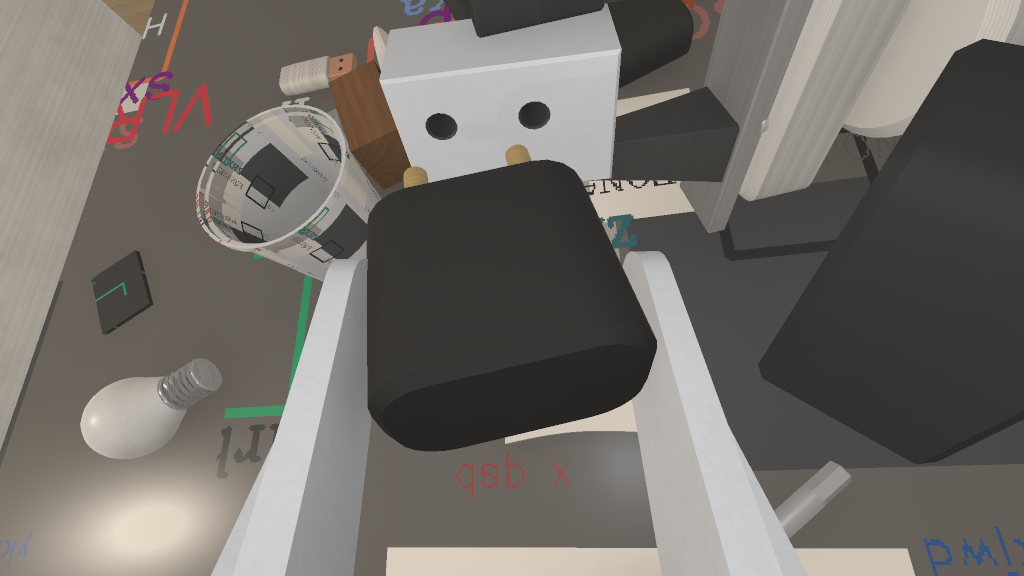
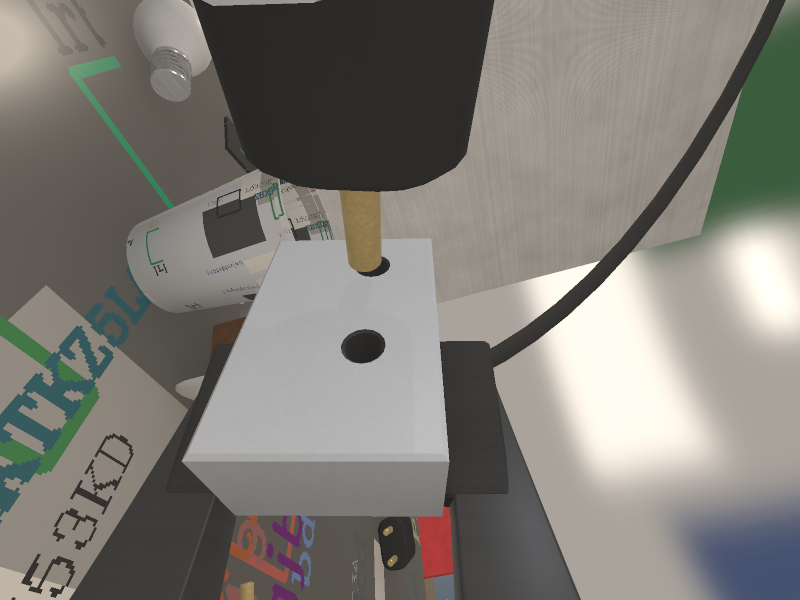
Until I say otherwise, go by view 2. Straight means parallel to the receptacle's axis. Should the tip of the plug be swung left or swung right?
It should be swung right.

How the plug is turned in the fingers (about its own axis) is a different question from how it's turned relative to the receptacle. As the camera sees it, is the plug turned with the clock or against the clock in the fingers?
against

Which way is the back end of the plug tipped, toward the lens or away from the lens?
Toward the lens

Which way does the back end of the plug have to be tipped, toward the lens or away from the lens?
Away from the lens

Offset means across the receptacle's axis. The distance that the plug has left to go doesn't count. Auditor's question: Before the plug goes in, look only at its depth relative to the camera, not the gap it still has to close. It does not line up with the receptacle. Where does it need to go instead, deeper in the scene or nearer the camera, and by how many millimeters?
Nearer the camera, 4 mm

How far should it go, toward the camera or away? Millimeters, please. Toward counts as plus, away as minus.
+4 mm

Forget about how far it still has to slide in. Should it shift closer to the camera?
Yes

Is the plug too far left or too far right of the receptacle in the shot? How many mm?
Right, 2 mm

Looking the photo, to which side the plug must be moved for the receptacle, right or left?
Left
